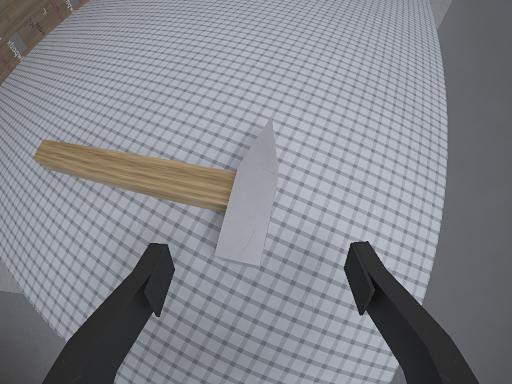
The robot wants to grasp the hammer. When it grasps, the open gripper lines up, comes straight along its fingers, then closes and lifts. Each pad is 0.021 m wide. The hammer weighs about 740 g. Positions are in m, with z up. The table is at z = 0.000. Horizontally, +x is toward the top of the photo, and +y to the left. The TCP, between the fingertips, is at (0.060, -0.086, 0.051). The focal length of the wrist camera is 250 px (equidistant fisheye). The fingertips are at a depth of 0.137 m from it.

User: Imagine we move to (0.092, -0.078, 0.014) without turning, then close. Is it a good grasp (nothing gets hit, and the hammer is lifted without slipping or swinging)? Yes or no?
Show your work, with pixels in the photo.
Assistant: Open fingertips: (182, 221) and (317, 220)
Their height above the table: 0.014 m
Way in: clear.
The fingers overlap it by 0.036 m from their tips.
Width at the pads: 0.036 m
Once gripped, the pads press on it head-on.
Weight: about 740 g
Center of mass: (232, 197)
The pads can hold that.
Answer: Yes

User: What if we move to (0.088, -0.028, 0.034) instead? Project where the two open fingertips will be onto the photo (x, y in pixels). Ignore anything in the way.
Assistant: (112, 216) and (248, 218)

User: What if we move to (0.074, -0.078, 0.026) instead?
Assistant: (175, 240) and (322, 240)

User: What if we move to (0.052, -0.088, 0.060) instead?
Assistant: (168, 268) and (355, 267)

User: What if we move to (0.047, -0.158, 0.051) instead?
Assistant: (296, 281) and (442, 265)

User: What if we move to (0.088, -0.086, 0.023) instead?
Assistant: (187, 223) and (330, 221)

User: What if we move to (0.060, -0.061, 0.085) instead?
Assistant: (104, 243) and (319, 248)
